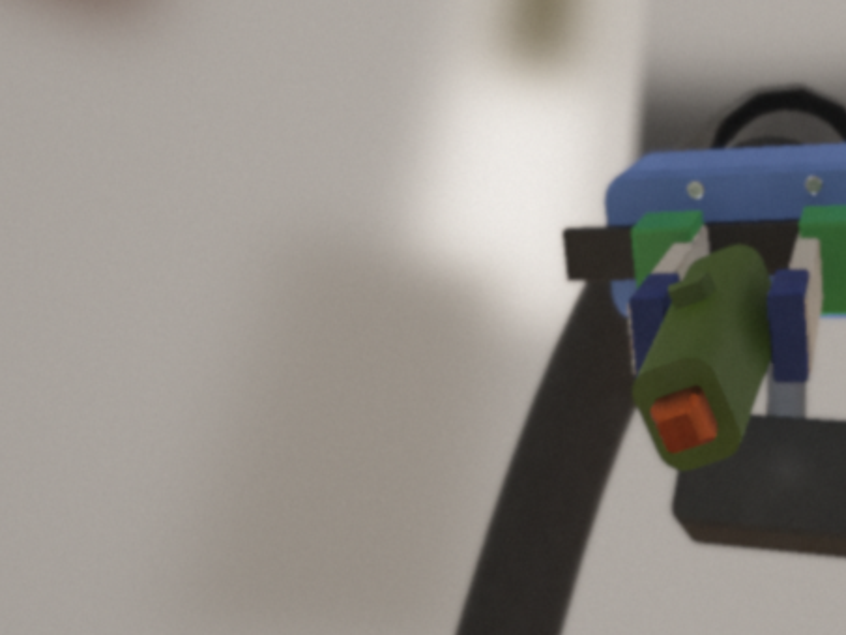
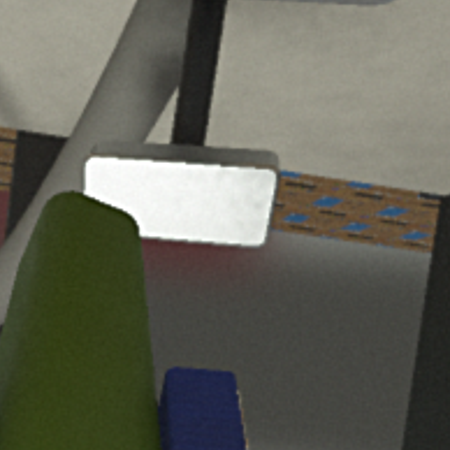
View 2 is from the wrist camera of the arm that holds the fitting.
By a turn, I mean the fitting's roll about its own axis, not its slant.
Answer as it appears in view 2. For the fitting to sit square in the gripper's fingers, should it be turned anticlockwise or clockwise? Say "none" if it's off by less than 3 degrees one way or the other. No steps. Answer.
anticlockwise
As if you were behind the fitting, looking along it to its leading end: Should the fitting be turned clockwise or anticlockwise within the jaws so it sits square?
anticlockwise
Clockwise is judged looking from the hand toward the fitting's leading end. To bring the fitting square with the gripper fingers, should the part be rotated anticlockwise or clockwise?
anticlockwise
